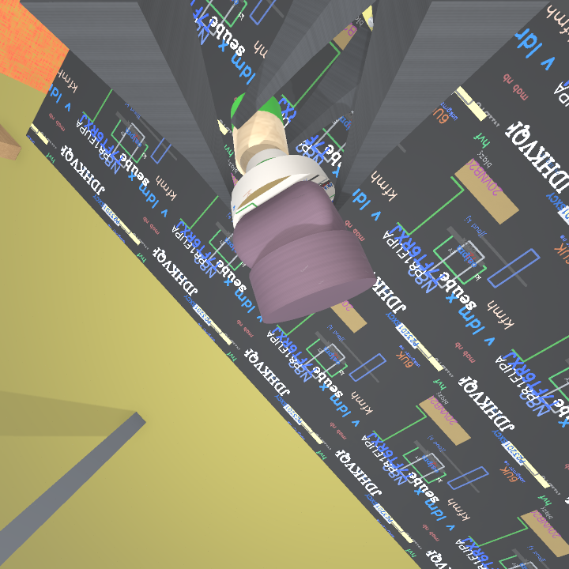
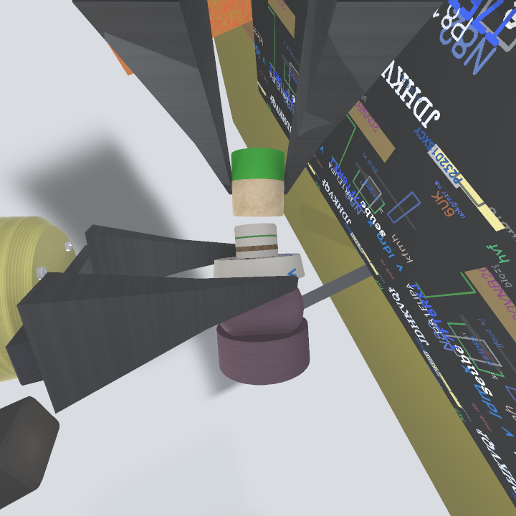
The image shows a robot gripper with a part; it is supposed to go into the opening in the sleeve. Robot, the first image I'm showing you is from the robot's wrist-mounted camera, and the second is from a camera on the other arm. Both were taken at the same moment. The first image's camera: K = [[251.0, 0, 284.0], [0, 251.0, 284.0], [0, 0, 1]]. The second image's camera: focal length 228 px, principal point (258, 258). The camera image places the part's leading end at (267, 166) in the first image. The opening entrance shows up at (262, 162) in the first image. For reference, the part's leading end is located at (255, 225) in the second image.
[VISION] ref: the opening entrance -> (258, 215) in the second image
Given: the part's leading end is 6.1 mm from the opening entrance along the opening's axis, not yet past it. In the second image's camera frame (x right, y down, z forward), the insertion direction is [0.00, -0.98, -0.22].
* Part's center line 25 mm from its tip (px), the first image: (280, 201)
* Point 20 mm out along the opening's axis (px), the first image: (266, 190)
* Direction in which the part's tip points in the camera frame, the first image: [-0.32, -0.91, 0.27]
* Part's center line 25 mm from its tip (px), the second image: (257, 265)
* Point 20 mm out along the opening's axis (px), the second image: (258, 246)
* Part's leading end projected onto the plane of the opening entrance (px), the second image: (255, 215)
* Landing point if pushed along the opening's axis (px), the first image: (266, 158)

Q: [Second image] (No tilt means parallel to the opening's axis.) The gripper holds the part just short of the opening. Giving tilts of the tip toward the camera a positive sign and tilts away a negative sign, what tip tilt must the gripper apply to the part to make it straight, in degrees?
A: +10°

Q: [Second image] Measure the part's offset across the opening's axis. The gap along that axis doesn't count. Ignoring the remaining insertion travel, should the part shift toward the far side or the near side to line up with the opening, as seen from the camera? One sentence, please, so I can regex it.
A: It should shift toward the far side.

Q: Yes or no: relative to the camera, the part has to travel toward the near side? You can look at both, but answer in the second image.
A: No

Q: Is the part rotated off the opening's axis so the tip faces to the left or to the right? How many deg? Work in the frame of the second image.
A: 4° left

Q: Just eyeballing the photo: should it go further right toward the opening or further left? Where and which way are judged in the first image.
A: It should go further left.

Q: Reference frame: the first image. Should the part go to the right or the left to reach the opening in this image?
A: The left
